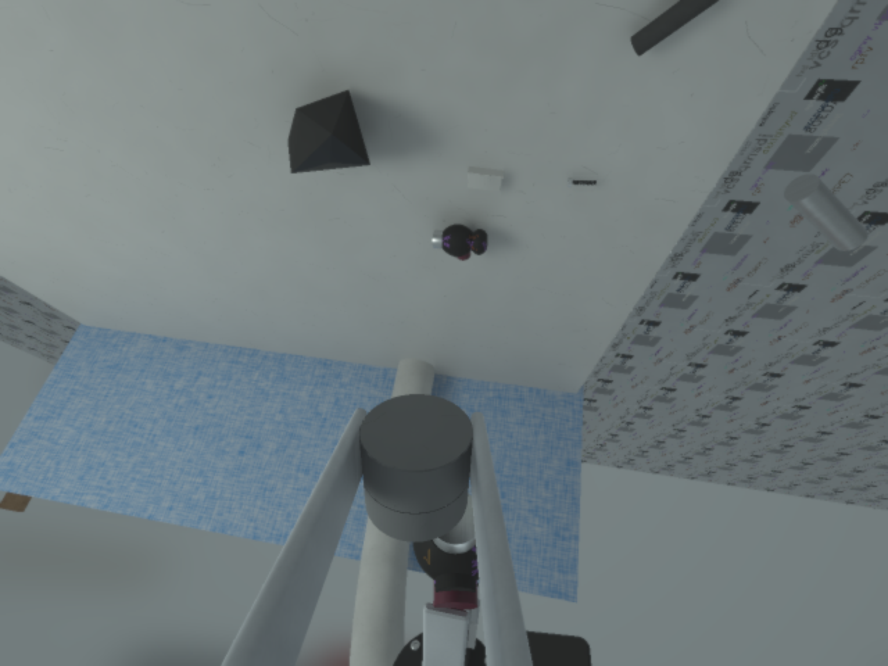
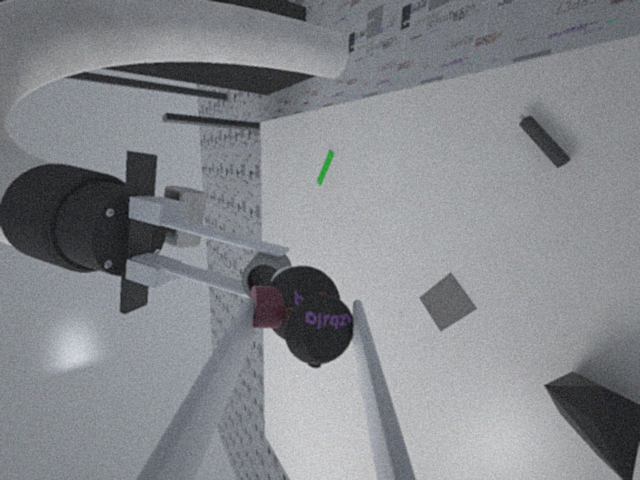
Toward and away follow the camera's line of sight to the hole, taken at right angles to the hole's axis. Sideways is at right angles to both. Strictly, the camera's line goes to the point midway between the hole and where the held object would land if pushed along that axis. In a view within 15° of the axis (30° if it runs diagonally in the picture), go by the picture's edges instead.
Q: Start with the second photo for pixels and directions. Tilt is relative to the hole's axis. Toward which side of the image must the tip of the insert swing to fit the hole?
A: Right

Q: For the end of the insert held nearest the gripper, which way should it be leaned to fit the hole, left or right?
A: left

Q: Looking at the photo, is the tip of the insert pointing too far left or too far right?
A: It's pointing too far left.

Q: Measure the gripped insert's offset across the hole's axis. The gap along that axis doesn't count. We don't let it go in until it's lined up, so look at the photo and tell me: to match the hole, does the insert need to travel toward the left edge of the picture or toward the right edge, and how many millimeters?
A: Toward the left edge, 11.8 mm

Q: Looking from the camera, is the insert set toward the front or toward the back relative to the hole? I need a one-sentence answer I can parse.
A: It is set toward the front.
